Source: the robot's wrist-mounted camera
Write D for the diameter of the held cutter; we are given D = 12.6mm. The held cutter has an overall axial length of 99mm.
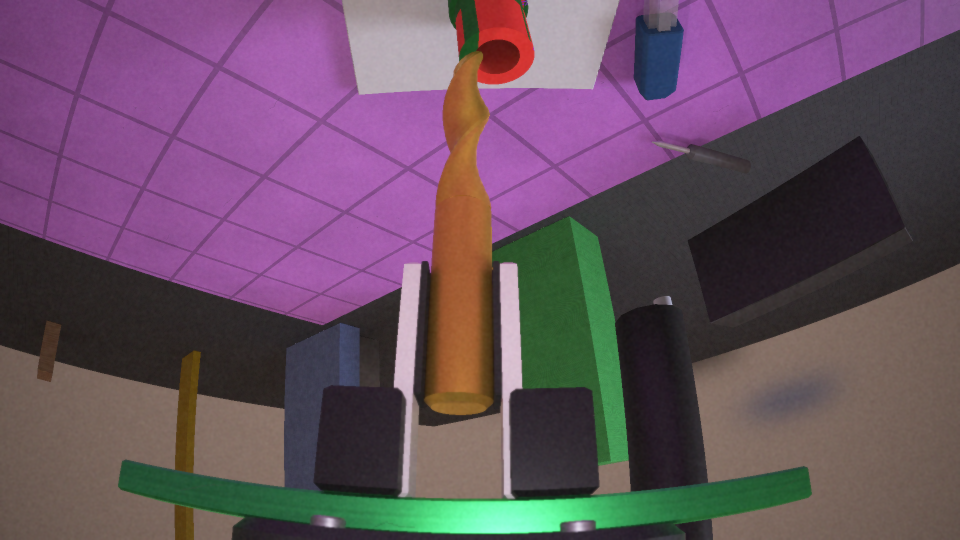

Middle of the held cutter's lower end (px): (467, 65)
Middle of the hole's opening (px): (497, 57)
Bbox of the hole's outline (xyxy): [474, 39, 519, 74]
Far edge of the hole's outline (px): (498, 73)
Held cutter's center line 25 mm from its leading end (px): (465, 120)
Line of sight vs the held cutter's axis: 35.5°
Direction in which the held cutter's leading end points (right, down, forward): [0.00, -0.86, 0.51]
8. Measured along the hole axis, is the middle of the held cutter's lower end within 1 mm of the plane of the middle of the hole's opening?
No
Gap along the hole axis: 4.4 mm
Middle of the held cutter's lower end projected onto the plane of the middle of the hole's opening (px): (466, 56)
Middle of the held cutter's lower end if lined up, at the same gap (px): (498, 66)
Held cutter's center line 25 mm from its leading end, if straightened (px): (474, 125)
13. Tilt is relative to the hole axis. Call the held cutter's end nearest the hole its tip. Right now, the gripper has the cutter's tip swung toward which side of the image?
Right
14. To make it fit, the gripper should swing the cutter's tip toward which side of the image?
Left
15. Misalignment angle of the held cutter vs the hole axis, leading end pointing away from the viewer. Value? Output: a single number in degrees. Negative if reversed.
5.4
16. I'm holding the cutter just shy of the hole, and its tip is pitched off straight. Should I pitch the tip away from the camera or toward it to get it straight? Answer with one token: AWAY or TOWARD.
TOWARD
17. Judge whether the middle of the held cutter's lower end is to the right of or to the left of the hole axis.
Left
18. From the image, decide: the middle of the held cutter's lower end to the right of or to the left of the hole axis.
Left
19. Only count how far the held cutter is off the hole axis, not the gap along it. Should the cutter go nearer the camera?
No
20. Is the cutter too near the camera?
Yes
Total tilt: 7.0°
